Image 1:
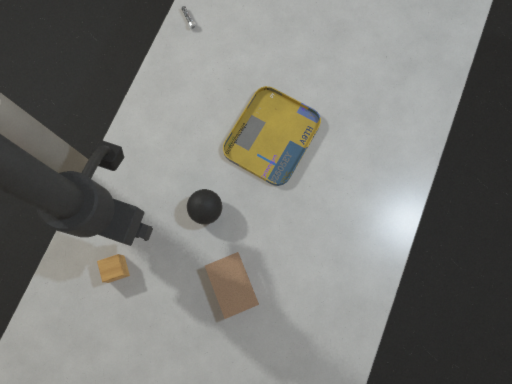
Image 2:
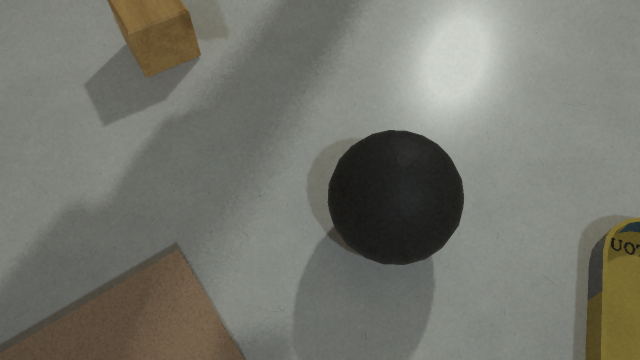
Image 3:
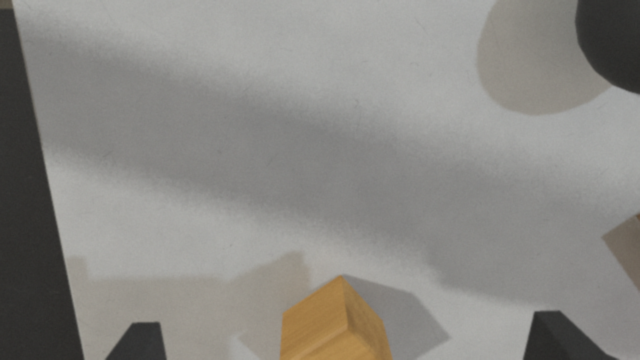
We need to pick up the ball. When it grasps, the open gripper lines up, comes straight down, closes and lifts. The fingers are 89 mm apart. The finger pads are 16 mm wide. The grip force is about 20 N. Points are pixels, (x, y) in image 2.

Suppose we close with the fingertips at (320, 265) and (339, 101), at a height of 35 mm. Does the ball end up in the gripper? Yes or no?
No
